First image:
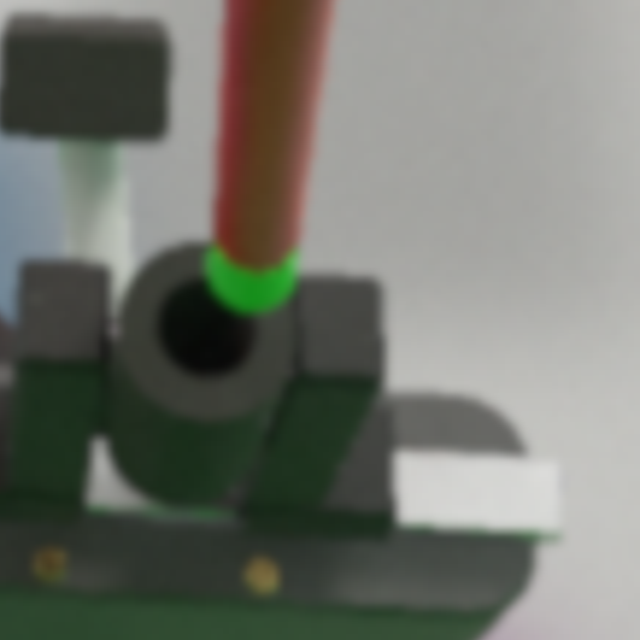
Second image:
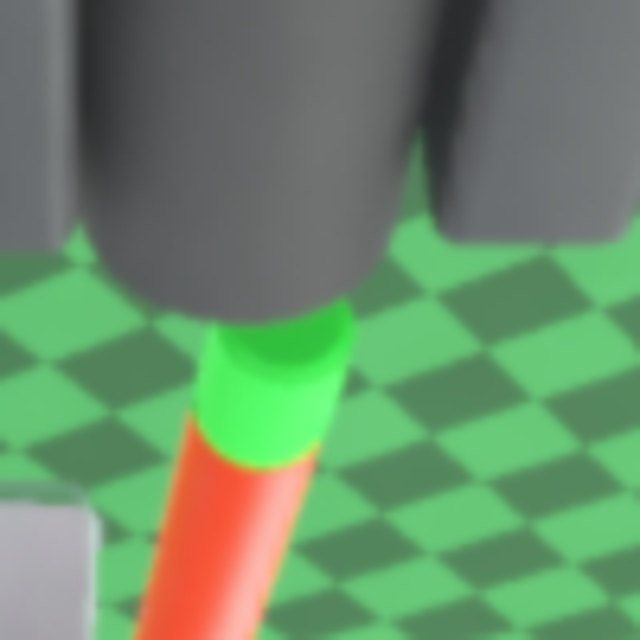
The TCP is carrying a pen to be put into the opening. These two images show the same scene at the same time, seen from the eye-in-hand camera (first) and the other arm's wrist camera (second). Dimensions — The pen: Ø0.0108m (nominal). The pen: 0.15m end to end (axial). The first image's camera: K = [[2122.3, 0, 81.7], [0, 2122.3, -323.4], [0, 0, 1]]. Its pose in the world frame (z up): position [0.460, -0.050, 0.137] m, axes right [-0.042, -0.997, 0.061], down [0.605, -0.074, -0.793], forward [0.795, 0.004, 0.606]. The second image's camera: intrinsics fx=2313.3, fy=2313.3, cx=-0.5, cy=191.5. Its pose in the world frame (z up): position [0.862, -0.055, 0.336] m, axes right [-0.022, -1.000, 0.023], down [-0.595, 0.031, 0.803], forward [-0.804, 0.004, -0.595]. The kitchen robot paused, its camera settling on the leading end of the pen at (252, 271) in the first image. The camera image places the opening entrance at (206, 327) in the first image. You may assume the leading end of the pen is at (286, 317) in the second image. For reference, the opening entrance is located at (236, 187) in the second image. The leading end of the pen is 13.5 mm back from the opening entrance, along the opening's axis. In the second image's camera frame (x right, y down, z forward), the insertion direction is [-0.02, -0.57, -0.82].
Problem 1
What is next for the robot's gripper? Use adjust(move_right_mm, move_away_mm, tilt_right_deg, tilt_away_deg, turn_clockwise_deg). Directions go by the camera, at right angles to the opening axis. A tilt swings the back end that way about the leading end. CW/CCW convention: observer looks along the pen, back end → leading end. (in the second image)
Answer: adjust(-4.8, 2.0, 4, 0, 0)
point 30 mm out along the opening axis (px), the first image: (229, 242)
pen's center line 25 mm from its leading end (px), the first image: (259, 196)
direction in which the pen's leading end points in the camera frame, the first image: [0.03, 0.58, 0.82]
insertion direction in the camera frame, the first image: [-0.04, 0.58, 0.81]
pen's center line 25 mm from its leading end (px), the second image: (241, 470)
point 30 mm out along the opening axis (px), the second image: (214, 396)
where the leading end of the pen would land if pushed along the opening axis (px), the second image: (301, 217)
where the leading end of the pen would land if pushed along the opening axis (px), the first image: (240, 308)

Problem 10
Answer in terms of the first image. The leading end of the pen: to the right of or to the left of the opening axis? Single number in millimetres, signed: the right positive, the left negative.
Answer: 3.5

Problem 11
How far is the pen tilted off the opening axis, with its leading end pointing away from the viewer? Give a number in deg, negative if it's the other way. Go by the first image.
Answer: 2

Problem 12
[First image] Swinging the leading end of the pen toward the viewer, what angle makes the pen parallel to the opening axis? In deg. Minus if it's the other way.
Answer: 2
